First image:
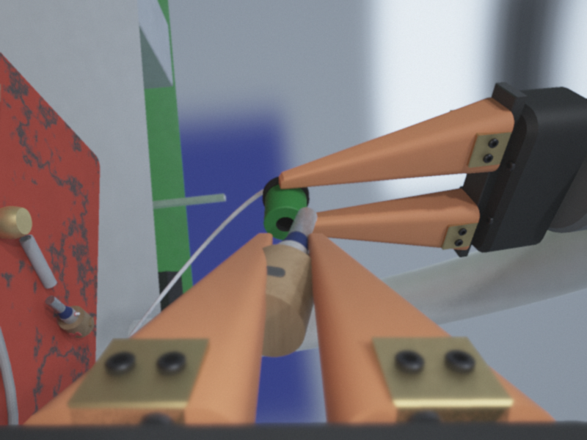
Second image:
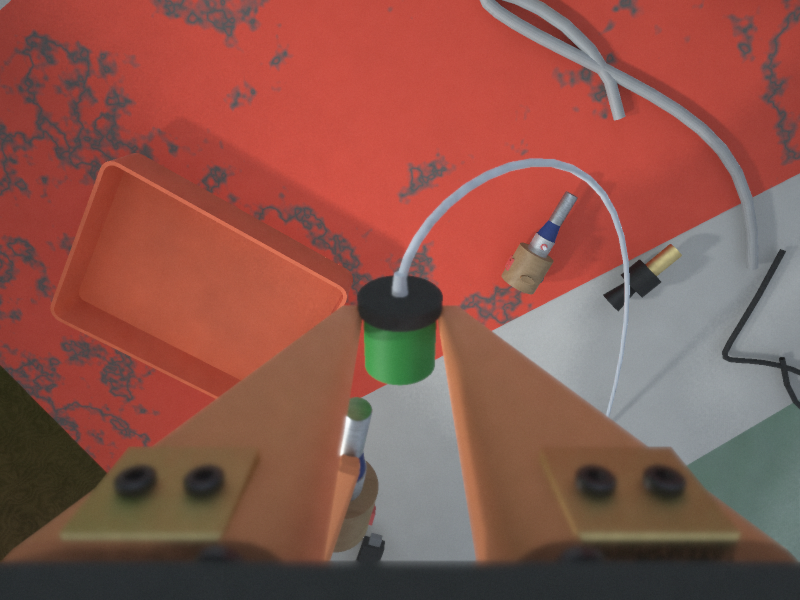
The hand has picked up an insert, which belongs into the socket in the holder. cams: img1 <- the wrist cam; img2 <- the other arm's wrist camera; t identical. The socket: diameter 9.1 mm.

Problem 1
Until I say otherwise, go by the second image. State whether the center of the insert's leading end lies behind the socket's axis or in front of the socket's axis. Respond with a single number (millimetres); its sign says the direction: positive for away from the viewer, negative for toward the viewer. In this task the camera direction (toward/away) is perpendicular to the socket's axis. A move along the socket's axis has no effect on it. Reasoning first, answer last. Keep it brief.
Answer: The second image: tip at (357, 408), socket at (399, 364)
The first image: tip at (307, 215), socket at (285, 224)
Let g be the gap along the axis, d the offset away from the second image's camera, and s the offset to the right in the second image
s ≈ -12.7 mm
In the second image it looks 12.7 mm out along the axis: 0.81 g - 0.59 d - 0.03 s = 12.7
In the first image it looks 9.2 mm across the axis (right is positive): -1.0 d - 0.03 s = 9.2
Solving: g = 8.8 mm, d = -8.8 mm
So: -8.8

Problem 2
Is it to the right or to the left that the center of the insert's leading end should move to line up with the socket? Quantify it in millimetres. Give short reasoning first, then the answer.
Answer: Tip at (357, 408), socket at (399, 364)
Gap along the axis ≈ 8.9 mm
Pushed straight in, it lands at (356, 384)
Its miss has a component of 44.2 px to the left
Scale that way ≈ 3.47 px/mm
Offset = 44.2 / 3.47 = 12.7 mm
So: Right, 12.7 mm

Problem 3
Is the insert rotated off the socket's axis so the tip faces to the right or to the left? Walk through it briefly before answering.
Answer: Tip at (357, 408)
20 mm back along its center line: (349, 447)
If it were straight, that would be at (359, 459)
The difference has a component of 10.3 px to the left
At about 3.24 px/mm, that's 10.3 / 3.24 = 3.2 mm
Its rear end leans asin(3.2 / 20) = 9° that way, so its tip points to the right
So: Right

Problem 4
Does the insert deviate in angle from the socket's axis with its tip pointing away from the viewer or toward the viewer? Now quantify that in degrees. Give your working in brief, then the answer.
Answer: Tip at (357, 408)
20 mm back along its center line: (349, 447)
If it were straight, that would be at (359, 459)
The difference has a component of 10.9 px away from the viewer
At about 2.35 px/mm, that's 10.9 / 2.35 = 4.6 mm
Its rear end leans asin(4.6 / 20) = 13° that way, so its tip points toward the viewer
So: Toward, 13°
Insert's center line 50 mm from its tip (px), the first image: (278, 288)
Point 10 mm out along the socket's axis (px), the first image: (285, 238)
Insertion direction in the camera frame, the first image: [-0.01, -0.64, 0.77]
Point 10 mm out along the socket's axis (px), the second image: (399, 391)
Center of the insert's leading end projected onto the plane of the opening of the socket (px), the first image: (306, 203)

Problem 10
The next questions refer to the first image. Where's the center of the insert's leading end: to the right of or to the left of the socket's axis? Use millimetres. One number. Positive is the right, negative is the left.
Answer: 9.7

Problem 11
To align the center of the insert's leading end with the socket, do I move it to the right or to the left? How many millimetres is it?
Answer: Left, 9.7 mm
